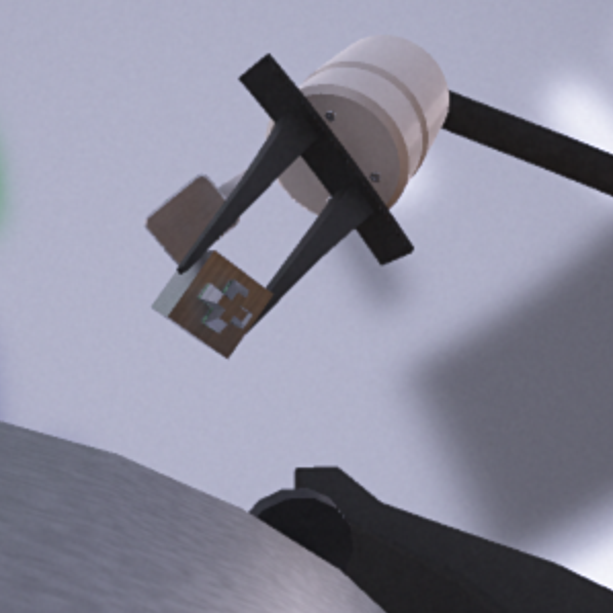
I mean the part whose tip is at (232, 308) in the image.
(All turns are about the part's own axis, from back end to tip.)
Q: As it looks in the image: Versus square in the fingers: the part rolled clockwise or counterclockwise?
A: counterclockwise

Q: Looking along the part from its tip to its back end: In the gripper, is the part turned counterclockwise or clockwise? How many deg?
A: counterclockwise, 14°

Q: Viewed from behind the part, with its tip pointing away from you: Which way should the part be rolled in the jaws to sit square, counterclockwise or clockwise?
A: counterclockwise
